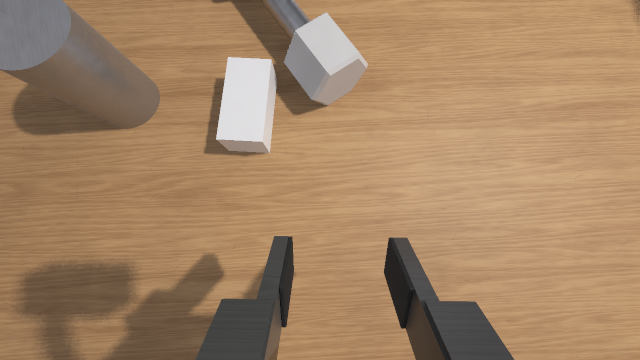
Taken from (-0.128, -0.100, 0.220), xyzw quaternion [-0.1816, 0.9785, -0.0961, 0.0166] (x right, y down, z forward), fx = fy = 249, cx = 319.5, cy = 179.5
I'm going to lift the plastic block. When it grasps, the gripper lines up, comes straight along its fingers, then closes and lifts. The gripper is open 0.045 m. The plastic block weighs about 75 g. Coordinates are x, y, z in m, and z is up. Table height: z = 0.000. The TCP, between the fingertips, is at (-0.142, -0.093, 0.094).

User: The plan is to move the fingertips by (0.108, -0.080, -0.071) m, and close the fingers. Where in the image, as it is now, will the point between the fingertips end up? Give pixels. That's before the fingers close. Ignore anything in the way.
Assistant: (246, 108)

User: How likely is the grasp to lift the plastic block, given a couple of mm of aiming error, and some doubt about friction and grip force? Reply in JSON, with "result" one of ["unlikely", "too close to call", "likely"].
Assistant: {"result": "likely"}

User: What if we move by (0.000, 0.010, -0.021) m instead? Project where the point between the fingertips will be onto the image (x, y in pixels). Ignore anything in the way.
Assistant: (330, 268)

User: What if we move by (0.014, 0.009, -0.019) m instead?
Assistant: (307, 256)

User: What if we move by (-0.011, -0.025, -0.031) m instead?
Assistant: (366, 217)

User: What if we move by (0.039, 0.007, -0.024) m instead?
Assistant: (270, 237)
